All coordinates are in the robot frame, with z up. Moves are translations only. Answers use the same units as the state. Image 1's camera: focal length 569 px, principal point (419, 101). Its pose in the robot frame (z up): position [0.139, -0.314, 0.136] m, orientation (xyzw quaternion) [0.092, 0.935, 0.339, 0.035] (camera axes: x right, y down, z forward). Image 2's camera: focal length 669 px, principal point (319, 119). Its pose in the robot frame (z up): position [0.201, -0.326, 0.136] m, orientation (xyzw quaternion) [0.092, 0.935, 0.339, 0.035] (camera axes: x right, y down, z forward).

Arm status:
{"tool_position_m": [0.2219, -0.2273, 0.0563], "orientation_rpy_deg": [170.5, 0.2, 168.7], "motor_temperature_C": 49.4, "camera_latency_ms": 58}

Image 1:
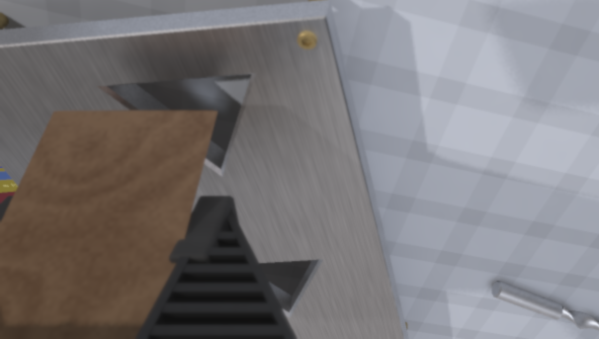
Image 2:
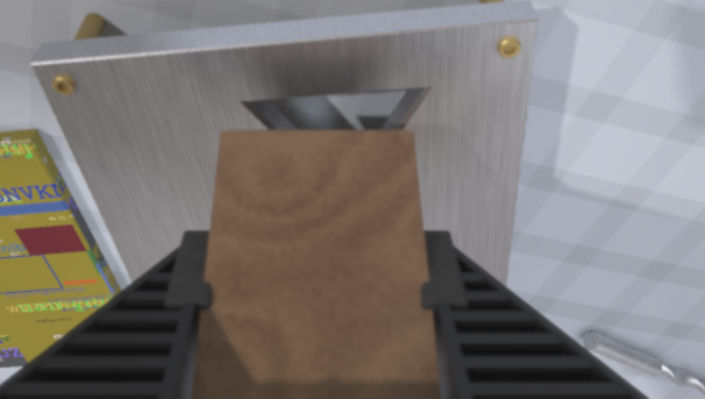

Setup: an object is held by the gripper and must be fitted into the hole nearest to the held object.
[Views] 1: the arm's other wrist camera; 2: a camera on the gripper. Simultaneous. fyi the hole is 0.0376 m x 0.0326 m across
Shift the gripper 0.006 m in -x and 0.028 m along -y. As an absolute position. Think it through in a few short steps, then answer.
Now at [0.2219, -0.2273, 0.0563]
Move by [-0.0060, -0.0280, 0.0000]
x: 0.2219 - 0.0060 = 0.2159
y: -0.2273 - 0.0280 = -0.2553
z: 0.0563 + 0.0000 = 0.0563
Answer: [0.2159, -0.2553, 0.0563]

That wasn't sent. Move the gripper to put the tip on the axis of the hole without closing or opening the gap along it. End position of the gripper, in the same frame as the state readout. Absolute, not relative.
[0.2177, -0.2229, 0.0563]
